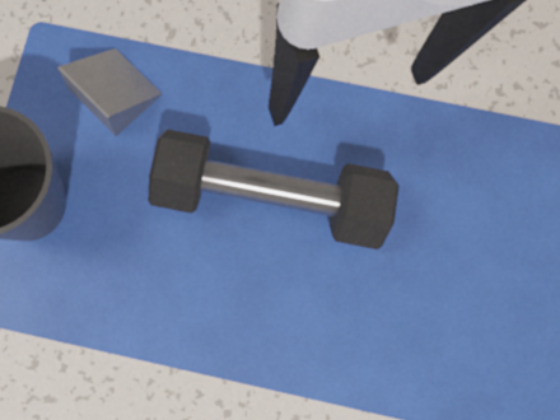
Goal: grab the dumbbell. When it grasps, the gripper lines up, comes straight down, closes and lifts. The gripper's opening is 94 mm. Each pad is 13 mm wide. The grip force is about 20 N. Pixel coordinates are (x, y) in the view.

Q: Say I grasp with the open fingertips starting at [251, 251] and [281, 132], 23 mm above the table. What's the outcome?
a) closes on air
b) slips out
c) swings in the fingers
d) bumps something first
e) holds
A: e
